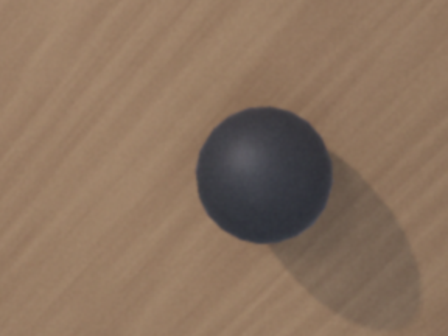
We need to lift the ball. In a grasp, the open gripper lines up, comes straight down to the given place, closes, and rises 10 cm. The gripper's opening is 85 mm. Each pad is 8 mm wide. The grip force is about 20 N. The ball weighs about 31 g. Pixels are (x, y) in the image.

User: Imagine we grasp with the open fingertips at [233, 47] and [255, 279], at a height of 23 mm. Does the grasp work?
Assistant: Yes.
